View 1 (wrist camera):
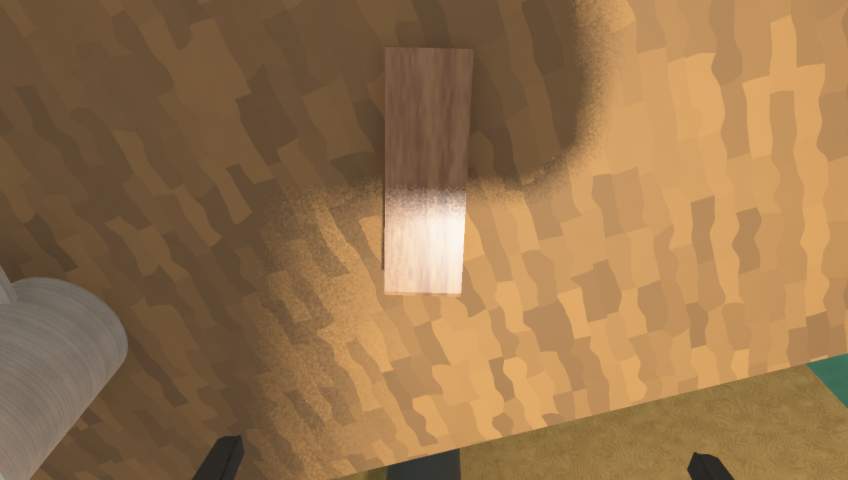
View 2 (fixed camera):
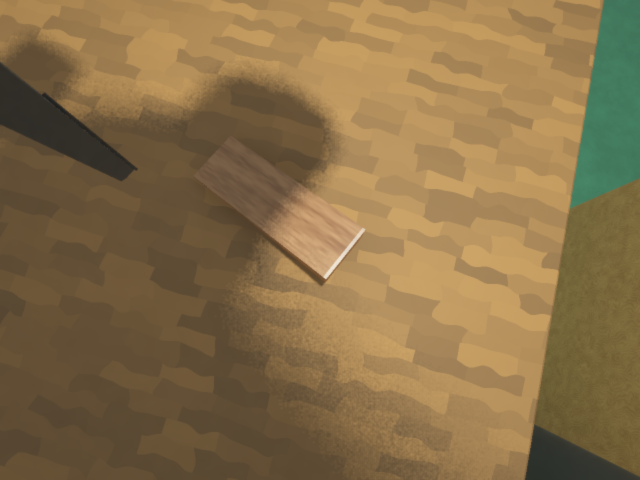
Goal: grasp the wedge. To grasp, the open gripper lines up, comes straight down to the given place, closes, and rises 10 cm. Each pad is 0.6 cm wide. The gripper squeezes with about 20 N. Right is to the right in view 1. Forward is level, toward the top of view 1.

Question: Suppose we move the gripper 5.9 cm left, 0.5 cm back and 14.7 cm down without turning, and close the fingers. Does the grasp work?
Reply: No
